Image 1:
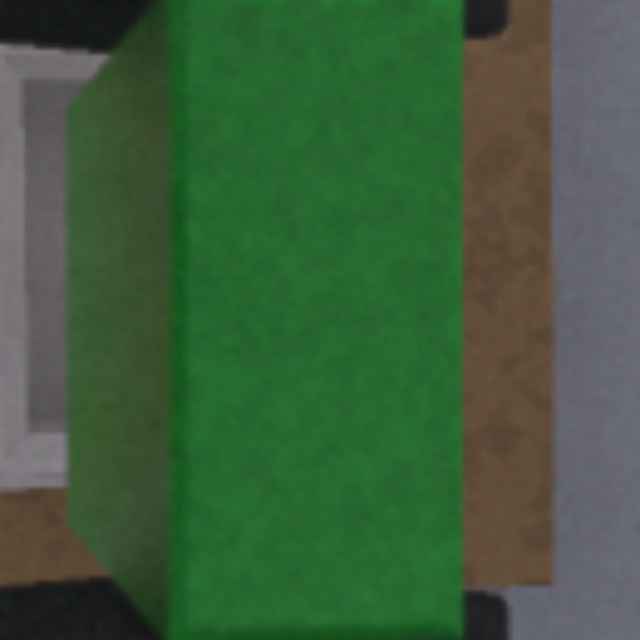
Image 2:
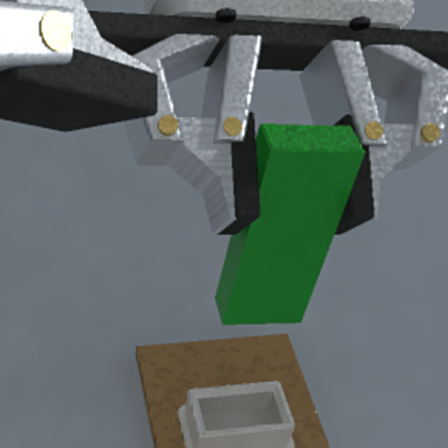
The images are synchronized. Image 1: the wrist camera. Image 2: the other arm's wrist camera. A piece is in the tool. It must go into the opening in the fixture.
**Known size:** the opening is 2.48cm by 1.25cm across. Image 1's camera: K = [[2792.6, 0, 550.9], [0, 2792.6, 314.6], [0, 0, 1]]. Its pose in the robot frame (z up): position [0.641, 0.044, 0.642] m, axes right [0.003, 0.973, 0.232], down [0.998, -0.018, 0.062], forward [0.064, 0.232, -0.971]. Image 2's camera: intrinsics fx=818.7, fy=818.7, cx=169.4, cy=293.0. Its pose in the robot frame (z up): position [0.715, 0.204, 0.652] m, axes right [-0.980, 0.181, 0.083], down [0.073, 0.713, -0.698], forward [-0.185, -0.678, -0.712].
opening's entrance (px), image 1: [118, 256]
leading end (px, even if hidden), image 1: [161, 315]
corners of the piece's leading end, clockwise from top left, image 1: [77, 117], [243, 120], [243, 509], [77, 512]
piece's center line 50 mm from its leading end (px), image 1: [287, 315]
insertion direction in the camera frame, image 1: [-0.23, -0.06, 0.97]
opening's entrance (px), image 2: [240, 407]
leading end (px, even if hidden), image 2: [257, 311]
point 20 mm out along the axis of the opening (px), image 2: [250, 367]
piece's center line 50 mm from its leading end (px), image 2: [303, 165]
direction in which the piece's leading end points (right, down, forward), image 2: [-0.14, 0.70, 0.70]
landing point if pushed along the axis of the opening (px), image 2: [235, 404]
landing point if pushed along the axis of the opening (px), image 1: [101, 277]

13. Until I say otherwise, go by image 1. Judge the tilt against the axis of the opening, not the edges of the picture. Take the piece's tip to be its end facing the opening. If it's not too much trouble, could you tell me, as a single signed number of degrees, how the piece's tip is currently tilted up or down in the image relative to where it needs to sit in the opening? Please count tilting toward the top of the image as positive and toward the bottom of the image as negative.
-4°

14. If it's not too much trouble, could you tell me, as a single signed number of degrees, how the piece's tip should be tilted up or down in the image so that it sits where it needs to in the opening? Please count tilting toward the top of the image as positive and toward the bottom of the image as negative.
+4°

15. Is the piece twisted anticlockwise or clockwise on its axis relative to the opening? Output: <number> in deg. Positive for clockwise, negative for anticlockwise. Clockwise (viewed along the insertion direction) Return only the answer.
1

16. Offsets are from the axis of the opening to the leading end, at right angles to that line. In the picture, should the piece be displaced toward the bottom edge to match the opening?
No

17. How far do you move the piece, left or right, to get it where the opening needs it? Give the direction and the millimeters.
1.2 mm right

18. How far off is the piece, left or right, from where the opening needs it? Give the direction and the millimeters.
1.2 mm left

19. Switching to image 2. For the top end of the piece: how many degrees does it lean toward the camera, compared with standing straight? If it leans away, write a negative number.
-2°

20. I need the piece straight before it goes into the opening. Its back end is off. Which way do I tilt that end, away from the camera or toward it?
Toward the camera.
